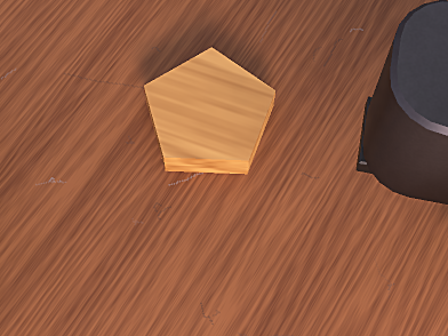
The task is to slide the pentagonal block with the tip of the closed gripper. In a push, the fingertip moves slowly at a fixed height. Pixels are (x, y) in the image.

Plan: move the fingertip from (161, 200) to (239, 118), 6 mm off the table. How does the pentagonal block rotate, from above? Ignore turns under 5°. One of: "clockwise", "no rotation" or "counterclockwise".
counterclockwise
